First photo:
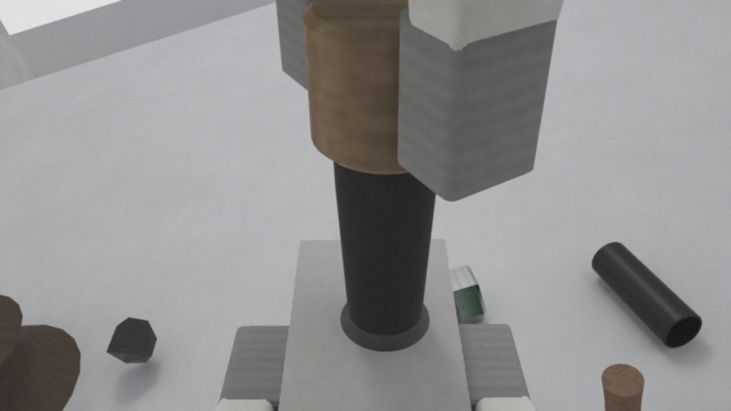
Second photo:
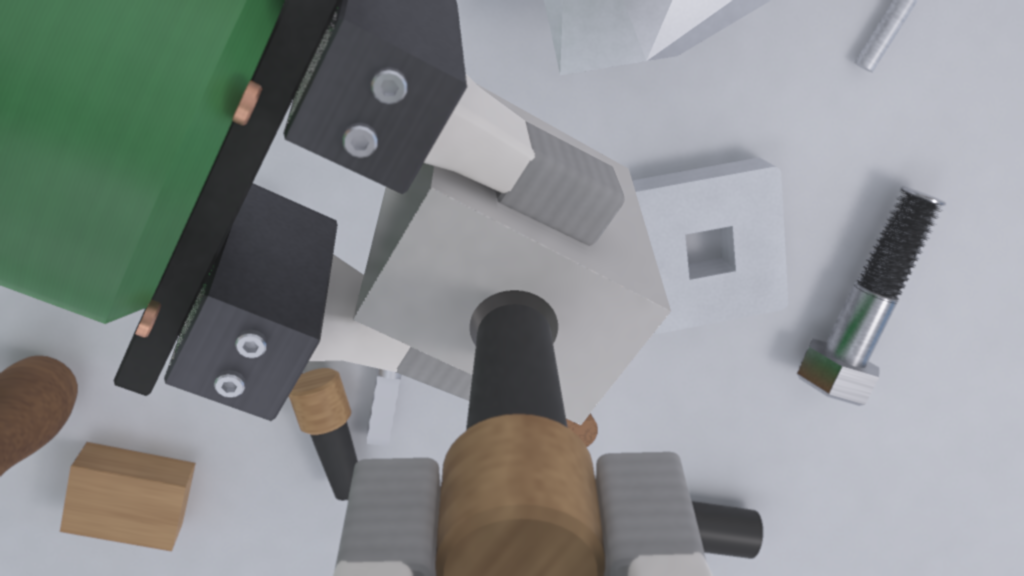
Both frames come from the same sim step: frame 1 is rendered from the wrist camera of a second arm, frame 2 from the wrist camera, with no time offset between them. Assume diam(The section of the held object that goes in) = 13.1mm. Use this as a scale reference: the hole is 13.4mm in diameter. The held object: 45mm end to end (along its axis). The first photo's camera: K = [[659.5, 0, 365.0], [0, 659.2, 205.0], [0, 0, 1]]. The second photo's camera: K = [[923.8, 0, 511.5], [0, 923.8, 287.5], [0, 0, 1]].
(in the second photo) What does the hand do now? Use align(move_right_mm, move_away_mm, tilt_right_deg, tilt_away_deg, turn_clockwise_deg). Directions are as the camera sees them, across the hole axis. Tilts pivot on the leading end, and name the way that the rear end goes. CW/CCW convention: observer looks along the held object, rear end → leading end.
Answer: align(0.0, 0.0, 0, 0, 0)
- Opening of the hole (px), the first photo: (384, 317)
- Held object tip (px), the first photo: (385, 308)
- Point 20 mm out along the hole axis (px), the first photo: (385, 209)
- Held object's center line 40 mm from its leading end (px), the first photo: (386, 50)
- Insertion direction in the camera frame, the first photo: [0.01, 0.81, 0.58]
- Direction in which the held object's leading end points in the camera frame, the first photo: [0.01, 0.81, 0.58]
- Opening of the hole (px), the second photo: (513, 328)
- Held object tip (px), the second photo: (514, 335)
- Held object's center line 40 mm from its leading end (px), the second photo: (519, 537)
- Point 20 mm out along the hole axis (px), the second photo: (516, 412)
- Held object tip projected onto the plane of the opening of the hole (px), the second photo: (513, 328)
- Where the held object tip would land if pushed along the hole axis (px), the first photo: (384, 317)
